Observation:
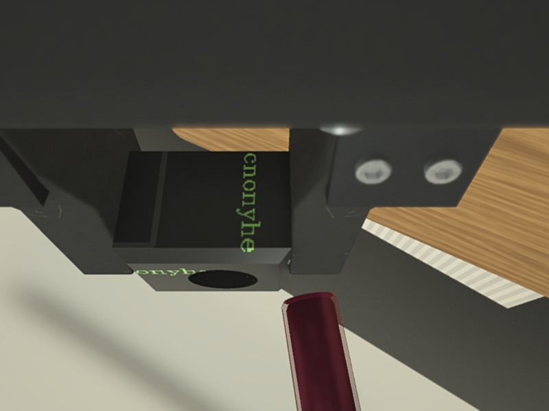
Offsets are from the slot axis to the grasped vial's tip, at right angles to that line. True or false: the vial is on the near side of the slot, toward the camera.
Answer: False
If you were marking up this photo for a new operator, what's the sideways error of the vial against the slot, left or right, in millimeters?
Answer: Right, 16.4 mm
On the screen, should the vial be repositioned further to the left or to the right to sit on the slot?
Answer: It should be repositioned further to the left.
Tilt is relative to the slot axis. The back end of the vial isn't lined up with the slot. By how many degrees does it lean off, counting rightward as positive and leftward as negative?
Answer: +8.4°
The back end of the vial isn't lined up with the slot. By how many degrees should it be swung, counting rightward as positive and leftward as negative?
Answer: -8.4°
